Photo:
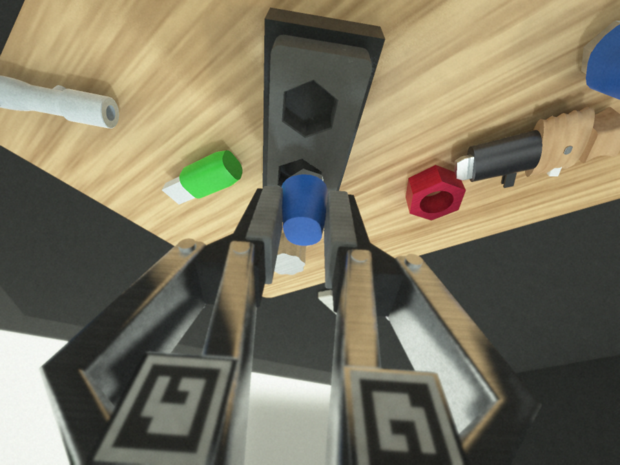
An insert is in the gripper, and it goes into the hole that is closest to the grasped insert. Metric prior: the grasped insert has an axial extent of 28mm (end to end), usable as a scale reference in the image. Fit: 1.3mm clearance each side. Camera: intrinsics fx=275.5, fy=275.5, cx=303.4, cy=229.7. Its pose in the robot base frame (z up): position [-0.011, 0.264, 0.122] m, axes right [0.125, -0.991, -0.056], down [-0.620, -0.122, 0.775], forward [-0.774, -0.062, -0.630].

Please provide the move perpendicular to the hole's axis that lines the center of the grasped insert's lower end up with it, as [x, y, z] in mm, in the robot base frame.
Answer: [0.1, 3.5, 0.0]
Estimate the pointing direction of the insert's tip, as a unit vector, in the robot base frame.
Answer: [0.00, 0.00, -1.00]
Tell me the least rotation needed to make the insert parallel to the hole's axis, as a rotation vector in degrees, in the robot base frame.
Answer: [0, 0, 0]
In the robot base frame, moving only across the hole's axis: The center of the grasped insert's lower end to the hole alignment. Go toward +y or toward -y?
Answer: +y
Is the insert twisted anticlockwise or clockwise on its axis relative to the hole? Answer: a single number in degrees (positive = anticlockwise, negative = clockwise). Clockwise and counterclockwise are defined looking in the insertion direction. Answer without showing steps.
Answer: +16
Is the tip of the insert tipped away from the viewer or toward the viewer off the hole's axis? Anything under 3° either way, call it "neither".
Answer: neither
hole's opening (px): [299, 178]
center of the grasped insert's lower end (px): [306, 183]
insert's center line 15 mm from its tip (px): [304, 207]
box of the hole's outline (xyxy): [278, 160, 320, 194]
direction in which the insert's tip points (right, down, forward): [0.06, -0.77, 0.63]
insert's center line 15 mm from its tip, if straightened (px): [304, 207]
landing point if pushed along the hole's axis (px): [306, 179]
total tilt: 0°
